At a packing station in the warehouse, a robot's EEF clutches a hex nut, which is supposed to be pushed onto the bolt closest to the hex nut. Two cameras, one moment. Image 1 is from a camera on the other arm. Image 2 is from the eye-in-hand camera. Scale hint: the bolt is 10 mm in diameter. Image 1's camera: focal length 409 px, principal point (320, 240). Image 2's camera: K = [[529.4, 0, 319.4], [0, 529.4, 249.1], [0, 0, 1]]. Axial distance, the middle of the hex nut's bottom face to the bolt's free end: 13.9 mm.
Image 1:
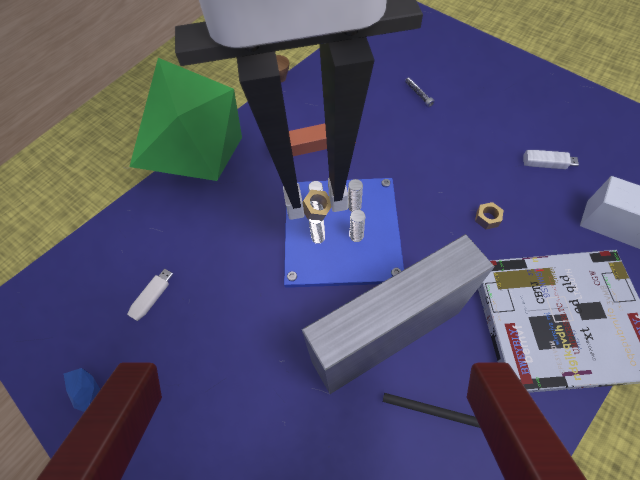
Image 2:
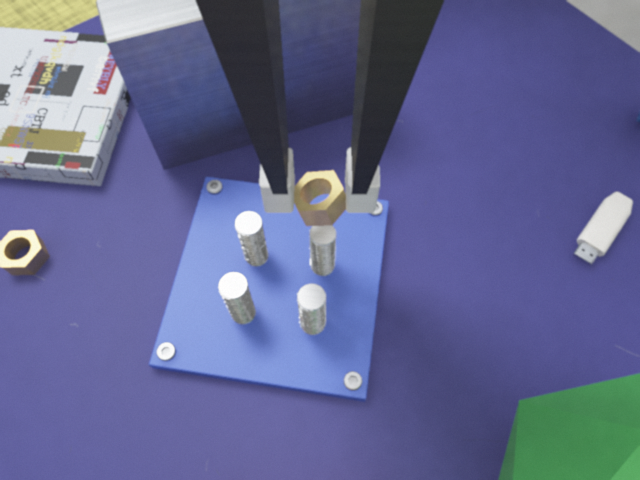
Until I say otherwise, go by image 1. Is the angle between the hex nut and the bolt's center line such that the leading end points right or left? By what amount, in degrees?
17.7 deg left
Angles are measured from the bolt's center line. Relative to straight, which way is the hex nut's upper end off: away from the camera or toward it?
Its upper end is off toward the camera.
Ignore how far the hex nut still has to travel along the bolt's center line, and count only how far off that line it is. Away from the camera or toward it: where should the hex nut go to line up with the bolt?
Away from it
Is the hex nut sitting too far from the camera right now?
No
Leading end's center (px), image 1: (314, 208)
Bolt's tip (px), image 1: (315, 217)
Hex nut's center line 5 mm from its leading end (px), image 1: (317, 204)
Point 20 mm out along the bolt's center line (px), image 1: (313, 199)
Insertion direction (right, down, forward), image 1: [0.05, 0.48, 0.88]
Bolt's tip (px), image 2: (322, 232)
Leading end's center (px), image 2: (323, 206)
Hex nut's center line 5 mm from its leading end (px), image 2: (319, 197)
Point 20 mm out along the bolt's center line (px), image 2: (323, 203)
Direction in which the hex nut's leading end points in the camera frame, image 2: [0.29, 0.55, 0.78]
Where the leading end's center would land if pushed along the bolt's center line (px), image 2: (323, 227)
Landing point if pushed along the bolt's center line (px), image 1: (316, 220)
